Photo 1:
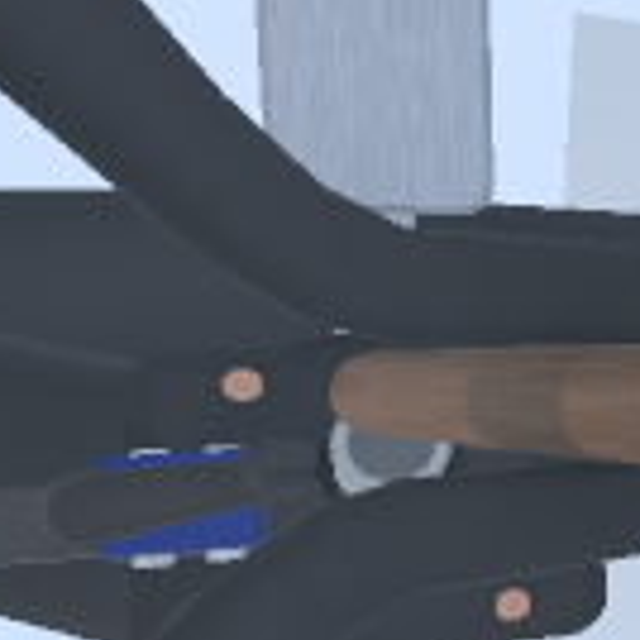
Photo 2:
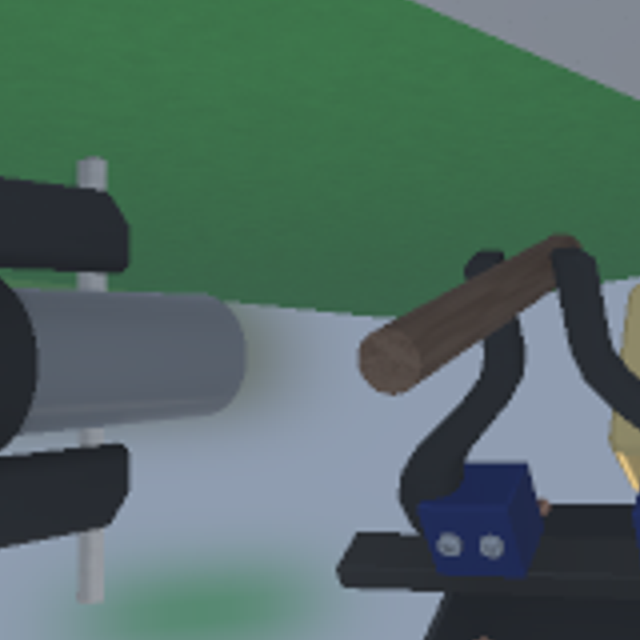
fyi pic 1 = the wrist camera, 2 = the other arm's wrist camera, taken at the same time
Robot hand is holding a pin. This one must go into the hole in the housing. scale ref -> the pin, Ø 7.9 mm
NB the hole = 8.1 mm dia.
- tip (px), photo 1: (379, 393)
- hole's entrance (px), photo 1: (392, 442)
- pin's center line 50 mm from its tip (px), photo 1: (598, 402)
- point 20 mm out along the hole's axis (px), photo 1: (397, 419)
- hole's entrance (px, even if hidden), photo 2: (202, 355)
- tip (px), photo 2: (388, 362)
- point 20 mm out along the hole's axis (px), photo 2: (339, 350)
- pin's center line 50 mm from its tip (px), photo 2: (528, 276)
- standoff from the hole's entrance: 26.8 mm
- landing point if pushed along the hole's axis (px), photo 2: (215, 371)
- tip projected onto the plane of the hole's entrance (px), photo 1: (376, 429)
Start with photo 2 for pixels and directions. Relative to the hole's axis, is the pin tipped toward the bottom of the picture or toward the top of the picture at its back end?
up
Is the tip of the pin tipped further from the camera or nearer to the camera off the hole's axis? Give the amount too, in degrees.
nearer, 9 deg
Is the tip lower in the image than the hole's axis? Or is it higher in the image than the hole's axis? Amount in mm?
lower, 1.5 mm
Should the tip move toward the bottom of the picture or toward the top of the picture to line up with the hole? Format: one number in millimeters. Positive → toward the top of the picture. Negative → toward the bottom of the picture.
+1.5
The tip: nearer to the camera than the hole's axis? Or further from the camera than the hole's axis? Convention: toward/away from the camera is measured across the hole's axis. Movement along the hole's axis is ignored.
nearer
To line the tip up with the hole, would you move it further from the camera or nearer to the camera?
further
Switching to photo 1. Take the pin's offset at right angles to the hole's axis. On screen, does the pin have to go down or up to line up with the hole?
Down
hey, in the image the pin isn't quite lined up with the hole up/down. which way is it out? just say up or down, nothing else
up
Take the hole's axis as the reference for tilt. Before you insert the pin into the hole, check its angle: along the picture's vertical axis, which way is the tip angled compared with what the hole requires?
Up
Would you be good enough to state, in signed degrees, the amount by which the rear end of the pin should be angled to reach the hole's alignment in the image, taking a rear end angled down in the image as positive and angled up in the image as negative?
-7°
